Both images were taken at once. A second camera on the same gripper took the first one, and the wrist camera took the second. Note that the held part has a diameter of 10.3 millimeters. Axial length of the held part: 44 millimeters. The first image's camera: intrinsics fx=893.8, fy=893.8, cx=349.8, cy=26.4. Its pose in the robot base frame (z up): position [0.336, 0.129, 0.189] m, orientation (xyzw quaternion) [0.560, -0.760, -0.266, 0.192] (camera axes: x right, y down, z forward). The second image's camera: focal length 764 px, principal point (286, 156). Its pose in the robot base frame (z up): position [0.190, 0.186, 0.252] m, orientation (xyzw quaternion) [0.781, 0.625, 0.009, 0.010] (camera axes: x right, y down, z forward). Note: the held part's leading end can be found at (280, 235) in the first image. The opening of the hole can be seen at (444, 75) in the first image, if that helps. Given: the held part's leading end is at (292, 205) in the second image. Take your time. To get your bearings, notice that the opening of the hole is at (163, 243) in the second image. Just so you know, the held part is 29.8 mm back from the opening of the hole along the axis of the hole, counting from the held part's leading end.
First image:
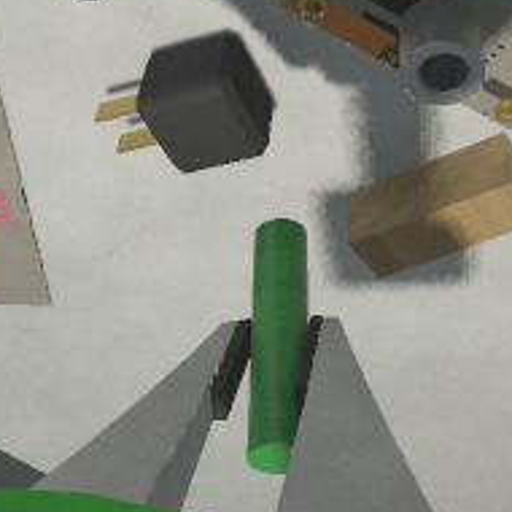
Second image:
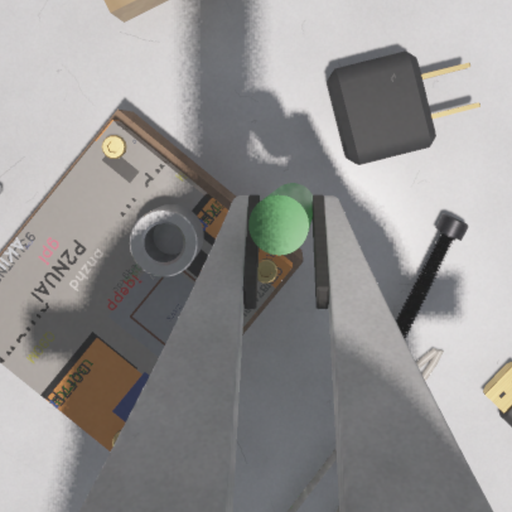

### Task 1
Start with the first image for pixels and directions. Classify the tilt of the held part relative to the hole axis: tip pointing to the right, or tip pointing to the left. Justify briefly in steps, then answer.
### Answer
Tip at (280, 235)
30 mm back along its center line: (280, 378)
If it were straight, that would be at (268, 377)
The difference has a component of 11.3 px to the right
At about 5.89 px/mm, that's 11.3 / 5.89 = 1.9 mm
Its tail end leans asin(1.9 / 30) = 4° that way, so its tip points to the left
Answer: left

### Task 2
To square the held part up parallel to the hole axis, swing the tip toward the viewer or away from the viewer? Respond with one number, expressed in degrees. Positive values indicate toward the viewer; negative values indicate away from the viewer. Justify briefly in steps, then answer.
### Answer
Tip at (280, 235)
30 mm back along its center line: (280, 378)
If it were straight, that would be at (268, 377)
The difference has a component of 0.9 px away from the viewer
At about 3.22 px/mm, that's 0.9 / 3.22 = 0.3 mm
Its tail end leans asin(0.3 / 30) = 1° that way, so its tip points toward the viewer
Answer: -1

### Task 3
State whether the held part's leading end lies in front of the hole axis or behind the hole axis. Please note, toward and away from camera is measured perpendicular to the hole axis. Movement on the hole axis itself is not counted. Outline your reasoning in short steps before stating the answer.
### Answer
The first image: tip at (280, 235), hole at (444, 75)
The second image: tip at (292, 205), hole at (163, 243)
Let g be the gap along the axis, d the offset away from the first image's camera, and s the offset to the right in the first image
s ≈ -33.4 mm
In the first image it looks 27.7 mm out along the axis: 0.66 g + 0.74 d + 0.1 s = 27.7
In the second image it looks -27.3 mm out along the axis: 0.21 g - 0.69 d + 0.69 s = -27.3
Solving: g = 29.9 mm, d = 15.3 mm
Answer: behind
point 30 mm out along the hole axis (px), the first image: (456, 182)
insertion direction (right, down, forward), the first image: [0.01, -0.62, 0.78]
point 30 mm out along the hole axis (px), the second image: (142, 261)
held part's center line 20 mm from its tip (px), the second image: (287, 213)
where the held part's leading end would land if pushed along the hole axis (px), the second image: (291, 195)
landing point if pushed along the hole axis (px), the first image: (289, 127)

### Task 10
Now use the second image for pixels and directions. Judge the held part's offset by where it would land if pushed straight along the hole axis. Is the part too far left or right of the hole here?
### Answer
right

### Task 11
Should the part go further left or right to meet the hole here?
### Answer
left
